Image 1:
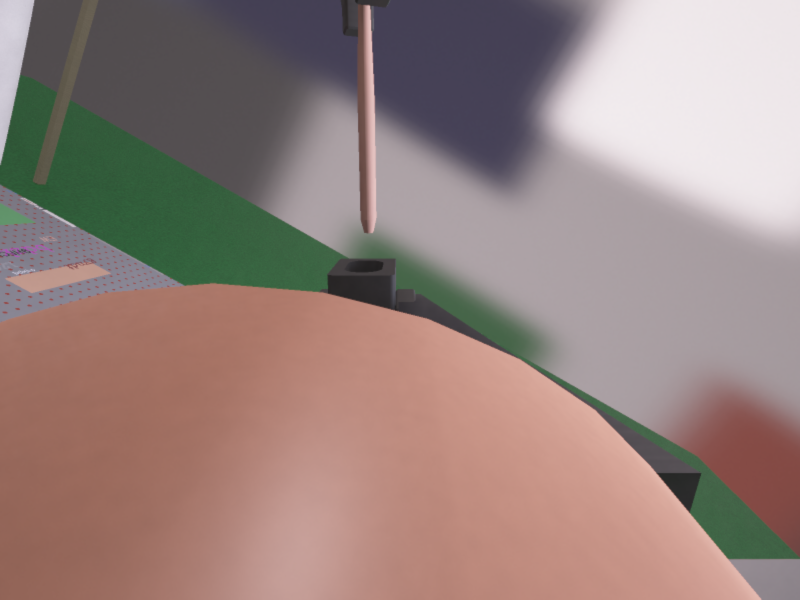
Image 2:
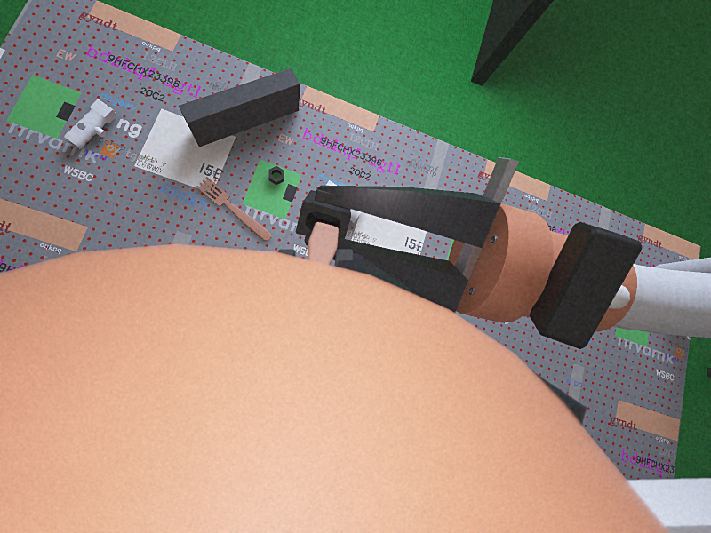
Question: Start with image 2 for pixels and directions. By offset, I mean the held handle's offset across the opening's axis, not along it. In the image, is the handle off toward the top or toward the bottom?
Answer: Top

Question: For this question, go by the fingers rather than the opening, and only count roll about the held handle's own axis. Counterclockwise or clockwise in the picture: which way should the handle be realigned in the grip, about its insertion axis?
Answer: counterclockwise

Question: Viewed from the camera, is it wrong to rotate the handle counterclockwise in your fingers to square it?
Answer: No

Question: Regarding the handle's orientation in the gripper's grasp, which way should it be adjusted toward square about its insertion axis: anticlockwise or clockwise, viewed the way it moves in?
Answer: Anticlockwise

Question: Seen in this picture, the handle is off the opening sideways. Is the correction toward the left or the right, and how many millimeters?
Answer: Toward the left, 2.6 mm
